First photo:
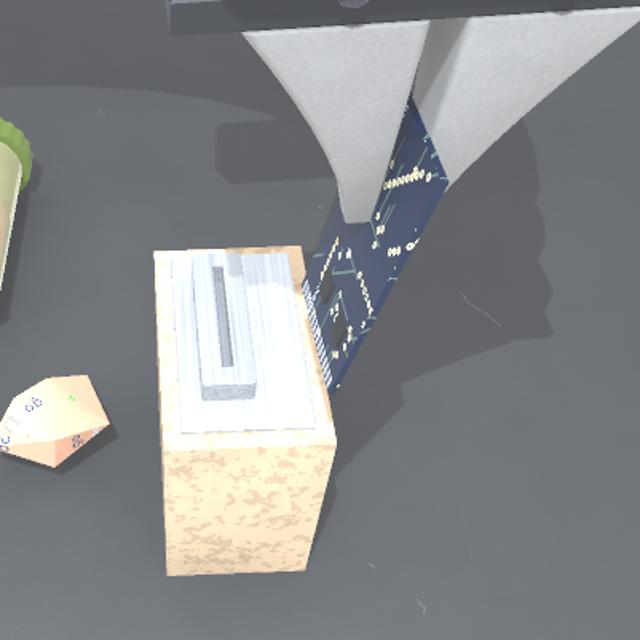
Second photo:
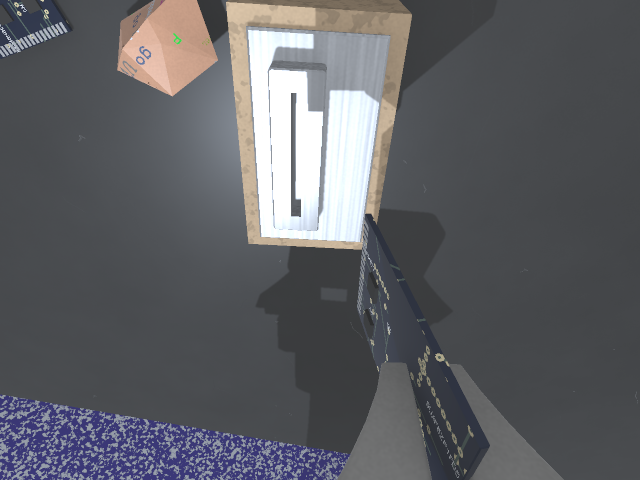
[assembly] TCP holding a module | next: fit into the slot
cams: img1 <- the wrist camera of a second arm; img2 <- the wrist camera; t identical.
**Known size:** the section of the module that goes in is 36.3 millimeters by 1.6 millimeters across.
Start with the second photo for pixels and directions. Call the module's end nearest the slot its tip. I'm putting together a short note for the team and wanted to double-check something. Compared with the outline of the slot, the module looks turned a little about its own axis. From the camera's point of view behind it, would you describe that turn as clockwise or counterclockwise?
Counterclockwise

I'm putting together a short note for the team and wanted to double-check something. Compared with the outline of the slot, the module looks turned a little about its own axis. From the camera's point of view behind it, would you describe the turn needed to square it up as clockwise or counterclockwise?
Clockwise

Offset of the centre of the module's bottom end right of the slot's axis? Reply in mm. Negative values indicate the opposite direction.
19.4

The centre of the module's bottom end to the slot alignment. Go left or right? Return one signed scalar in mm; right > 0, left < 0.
-19.4

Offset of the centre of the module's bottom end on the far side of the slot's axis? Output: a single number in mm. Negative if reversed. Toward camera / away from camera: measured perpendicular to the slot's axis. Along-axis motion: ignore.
24.9
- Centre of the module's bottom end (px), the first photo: (316, 337)
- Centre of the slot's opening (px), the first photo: (222, 314)
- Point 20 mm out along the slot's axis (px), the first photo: (225, 258)
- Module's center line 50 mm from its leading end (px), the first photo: (400, 163)
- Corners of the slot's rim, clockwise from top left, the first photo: (212, 266), (222, 266), (233, 366), (222, 367)
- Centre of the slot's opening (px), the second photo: (296, 161)
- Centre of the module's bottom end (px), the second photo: (363, 265)
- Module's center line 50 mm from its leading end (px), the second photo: (434, 440)
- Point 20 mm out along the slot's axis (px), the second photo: (289, 200)
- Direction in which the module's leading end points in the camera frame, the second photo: [-0.20, -0.60, 0.77]
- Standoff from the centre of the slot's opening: 15.2 mm
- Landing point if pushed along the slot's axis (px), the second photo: (360, 232)
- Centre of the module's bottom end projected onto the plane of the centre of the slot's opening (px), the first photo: (308, 378)

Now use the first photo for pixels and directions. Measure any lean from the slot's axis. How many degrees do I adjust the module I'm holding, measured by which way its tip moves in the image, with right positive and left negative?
12°

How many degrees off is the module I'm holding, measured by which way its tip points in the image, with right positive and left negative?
-12°

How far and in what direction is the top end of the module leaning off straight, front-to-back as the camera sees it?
4° away from the camera

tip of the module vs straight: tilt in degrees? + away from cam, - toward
-4°

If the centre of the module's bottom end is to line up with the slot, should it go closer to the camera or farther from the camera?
Farther

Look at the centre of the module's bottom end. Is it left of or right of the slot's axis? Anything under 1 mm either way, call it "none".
Right

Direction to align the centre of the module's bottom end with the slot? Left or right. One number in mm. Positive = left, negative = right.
24.7
